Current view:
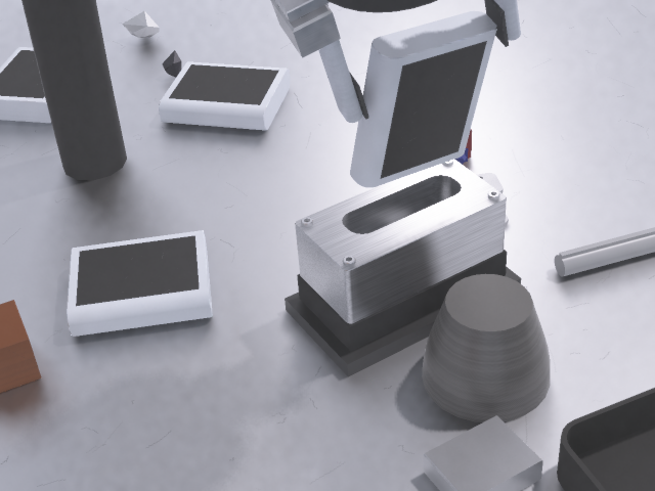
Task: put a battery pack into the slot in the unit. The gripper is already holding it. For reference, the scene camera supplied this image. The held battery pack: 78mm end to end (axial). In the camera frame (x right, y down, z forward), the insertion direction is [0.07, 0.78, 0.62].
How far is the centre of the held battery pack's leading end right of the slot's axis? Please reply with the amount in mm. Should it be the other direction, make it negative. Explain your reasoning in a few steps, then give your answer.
Bottom at (408, 162), slot at (402, 203)
Gap along the axis ≈ 26.8 mm
Pushed straight in, it lands at (408, 204)
Its miss has a component of 6.3 px right
Scale that way ≈ 1.91 px/mm
Offset = 6.3 / 1.91 = 3.3 mm
So: 3.3
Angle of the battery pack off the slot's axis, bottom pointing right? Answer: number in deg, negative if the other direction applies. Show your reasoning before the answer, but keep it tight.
Bottom at (408, 162)
50 mm back along its center line: (425, 82)
If it were straight, that would be at (406, 75)
The difference has a component of 18.6 px right
At about 2.1 px/mm, that's 18.6 / 2.1 = 8.9 mm
Its top leans asin(8.9 / 50) = 10° that way, so its bottom points left
So: -10
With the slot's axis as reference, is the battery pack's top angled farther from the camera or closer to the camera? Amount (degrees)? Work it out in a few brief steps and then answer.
If it were straight, the battery pack would be seen about 56° from end-on
It's seen about 51° from end-on
Its top leans 56 - 51 = 5° closer to the camera, so its bottom points farther from the camera
So: Closer, 5°
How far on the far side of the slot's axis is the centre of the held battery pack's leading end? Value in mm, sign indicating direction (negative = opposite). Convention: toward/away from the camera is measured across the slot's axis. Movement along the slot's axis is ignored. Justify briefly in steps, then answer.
Bottom at (408, 162), slot at (402, 203)
Gap along the axis ≈ 26.8 mm
Pushed straight in, it lands at (408, 204)
Its miss has a component of 0.9 px closer to the camera
Scale that way ≈ 1.13 px/mm
Offset = 0.9 / 1.13 = 0.8 mm
So: -0.8
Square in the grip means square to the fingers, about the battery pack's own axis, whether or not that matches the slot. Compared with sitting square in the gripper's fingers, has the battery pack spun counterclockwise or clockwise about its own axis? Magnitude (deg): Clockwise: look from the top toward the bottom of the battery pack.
Counterclockwise, 9°
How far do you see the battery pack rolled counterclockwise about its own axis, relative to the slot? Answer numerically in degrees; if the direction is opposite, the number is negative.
0
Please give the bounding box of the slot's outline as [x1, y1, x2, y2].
[342, 175, 461, 233]
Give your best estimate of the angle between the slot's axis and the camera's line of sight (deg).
54°
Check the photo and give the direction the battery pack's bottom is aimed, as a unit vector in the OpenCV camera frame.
[-0.11, 0.70, 0.70]
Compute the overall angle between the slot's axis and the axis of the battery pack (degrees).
12°
